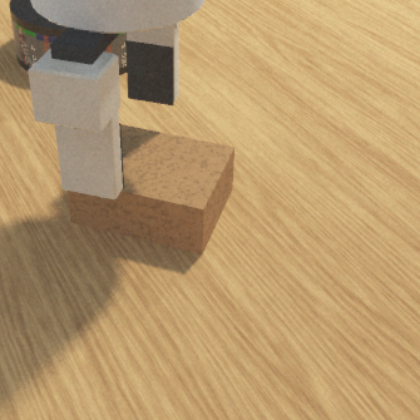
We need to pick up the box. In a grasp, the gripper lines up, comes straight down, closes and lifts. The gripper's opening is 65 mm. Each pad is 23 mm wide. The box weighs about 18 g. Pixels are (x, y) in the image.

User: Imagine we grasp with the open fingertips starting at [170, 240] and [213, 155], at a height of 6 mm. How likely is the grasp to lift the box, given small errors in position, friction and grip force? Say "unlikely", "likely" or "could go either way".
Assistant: likely
